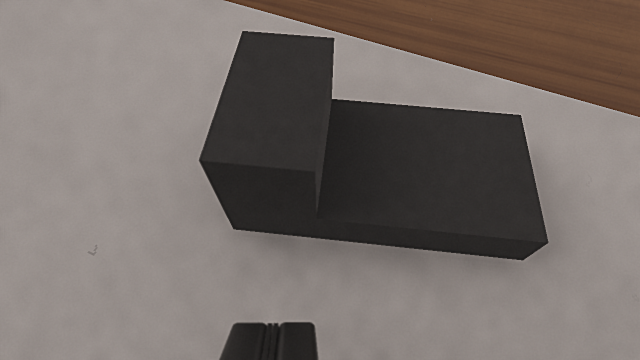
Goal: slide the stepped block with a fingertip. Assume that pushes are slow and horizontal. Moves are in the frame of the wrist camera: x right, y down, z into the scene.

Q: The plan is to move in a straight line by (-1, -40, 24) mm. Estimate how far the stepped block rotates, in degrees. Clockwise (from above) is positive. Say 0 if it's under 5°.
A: 9

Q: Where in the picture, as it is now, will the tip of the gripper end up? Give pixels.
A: (281, 166)
